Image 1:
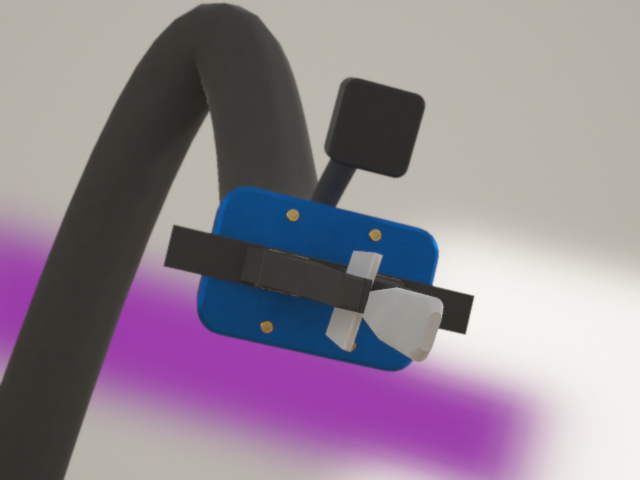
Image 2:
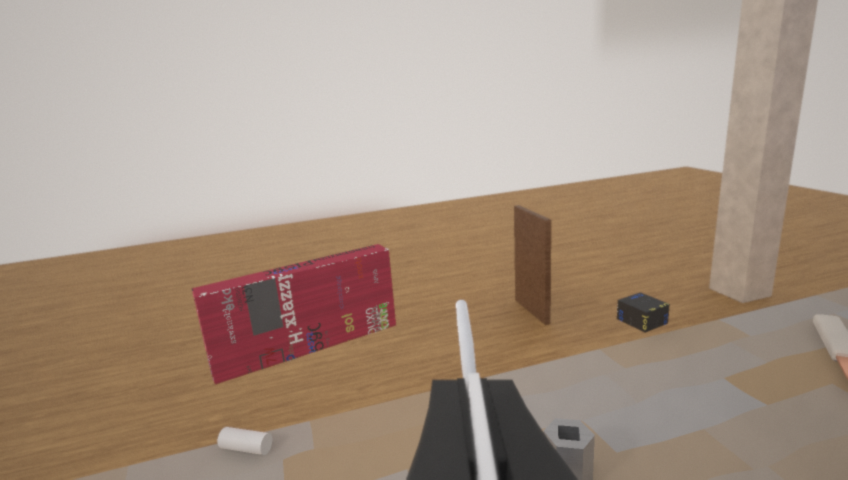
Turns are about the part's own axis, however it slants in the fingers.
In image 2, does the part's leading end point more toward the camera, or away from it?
Away

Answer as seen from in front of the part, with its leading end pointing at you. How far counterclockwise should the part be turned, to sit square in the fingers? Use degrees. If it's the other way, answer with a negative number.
+5

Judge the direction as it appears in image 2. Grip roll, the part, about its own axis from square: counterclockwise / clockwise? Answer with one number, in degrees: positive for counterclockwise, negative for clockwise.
+5

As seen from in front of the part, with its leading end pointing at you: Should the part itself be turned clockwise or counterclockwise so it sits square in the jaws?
Counterclockwise
